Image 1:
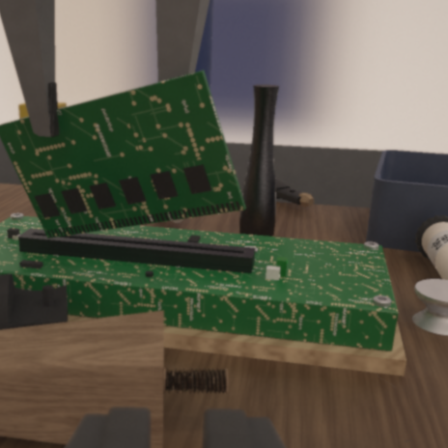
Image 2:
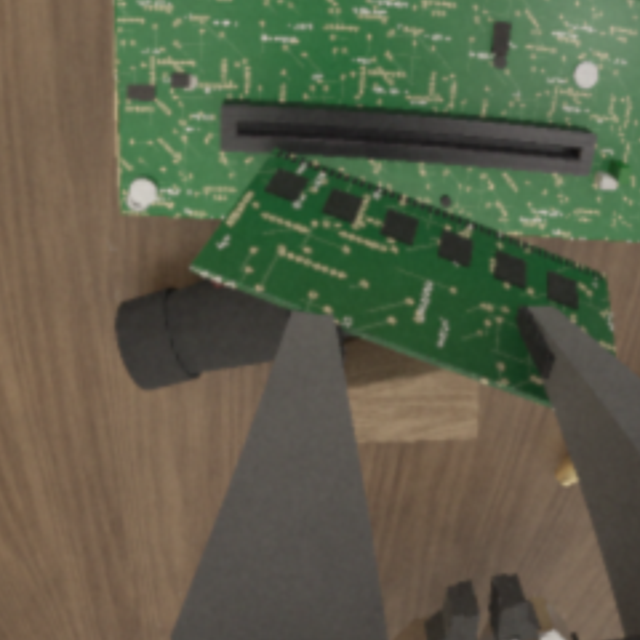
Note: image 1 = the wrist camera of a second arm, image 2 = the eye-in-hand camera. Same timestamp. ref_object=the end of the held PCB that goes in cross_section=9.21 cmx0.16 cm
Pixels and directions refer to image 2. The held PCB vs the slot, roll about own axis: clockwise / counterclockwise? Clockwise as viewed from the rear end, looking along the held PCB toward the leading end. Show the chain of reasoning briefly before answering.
Across its leading end, its midline runs from (283, 153) to (597, 273)
Matched to the slot, that would run from (279, 179) to (609, 248)
So it's rolled about 10° clockwise
So: clockwise

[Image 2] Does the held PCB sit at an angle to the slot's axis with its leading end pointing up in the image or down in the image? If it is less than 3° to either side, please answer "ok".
up

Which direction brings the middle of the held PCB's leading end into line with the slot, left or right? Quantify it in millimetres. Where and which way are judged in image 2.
left, 5.6 mm

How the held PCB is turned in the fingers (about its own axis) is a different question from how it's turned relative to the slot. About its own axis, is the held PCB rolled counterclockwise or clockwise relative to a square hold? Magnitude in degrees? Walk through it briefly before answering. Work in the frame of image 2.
Across its leading end, its midline runs from (283, 153) to (597, 273)
Square in the fingers, that would run from (279, 175) to (607, 252)
So it's rolled about 9° clockwise
So: clockwise, 9°

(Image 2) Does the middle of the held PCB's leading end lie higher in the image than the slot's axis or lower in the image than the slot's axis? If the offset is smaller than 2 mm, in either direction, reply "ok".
lower

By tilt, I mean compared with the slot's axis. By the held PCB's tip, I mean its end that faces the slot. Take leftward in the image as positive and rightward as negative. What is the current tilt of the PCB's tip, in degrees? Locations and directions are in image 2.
-18°

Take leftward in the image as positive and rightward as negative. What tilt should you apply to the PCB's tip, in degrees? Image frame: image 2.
18°
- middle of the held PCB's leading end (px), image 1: (138, 224)
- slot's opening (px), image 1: (134, 242)
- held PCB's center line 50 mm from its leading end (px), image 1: (91, 105)
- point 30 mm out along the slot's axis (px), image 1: (134, 173)
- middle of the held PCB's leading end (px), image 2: (444, 212)
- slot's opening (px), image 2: (419, 140)
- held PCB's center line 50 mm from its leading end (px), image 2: (415, 348)
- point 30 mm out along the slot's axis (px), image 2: (446, 182)
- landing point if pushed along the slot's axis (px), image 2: (433, 193)
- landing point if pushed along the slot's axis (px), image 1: (139, 254)

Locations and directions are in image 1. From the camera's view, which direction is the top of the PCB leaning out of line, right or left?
Left

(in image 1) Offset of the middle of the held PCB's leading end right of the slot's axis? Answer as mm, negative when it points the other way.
+1.8
